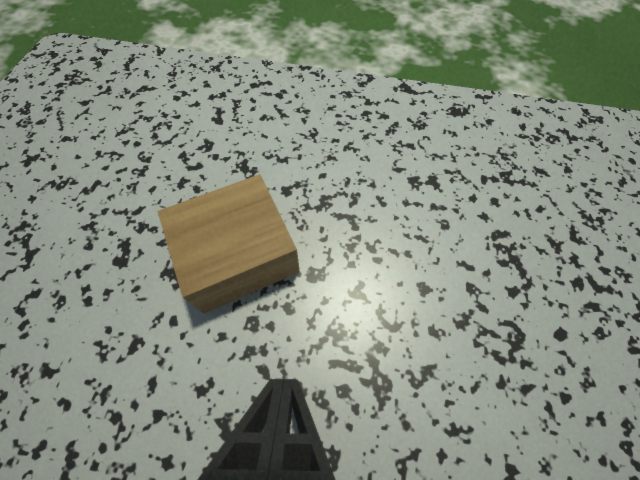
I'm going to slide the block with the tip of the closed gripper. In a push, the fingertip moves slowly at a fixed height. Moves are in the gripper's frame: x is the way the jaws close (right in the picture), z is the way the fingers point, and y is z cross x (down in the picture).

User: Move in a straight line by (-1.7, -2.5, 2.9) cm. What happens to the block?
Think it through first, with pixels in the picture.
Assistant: The push goes from (284, 387) to (244, 272).
In the picture, it goes mostly up.
The center of mass is at (232, 243).
The push's line passes through the center of mass.
Pushing up, through the center of mass, slides it with almost no turn.
Answer: It slides along with almost no turn.

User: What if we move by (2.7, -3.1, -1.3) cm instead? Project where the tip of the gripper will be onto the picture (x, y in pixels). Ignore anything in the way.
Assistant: (387, 335)

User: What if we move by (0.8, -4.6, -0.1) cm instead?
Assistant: (312, 257)
